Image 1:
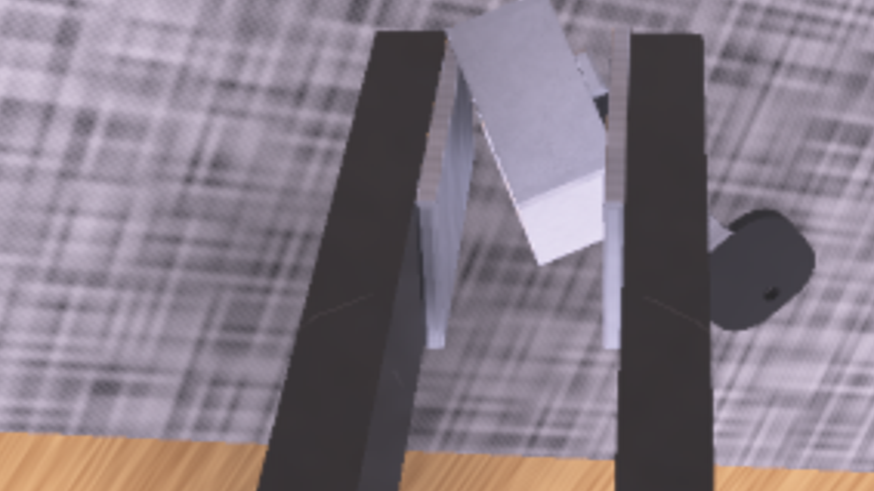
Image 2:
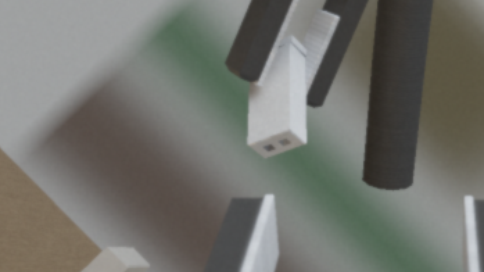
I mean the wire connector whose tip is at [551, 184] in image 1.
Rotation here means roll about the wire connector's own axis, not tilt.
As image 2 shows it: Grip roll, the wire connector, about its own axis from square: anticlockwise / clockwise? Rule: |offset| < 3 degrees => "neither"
Clockwise
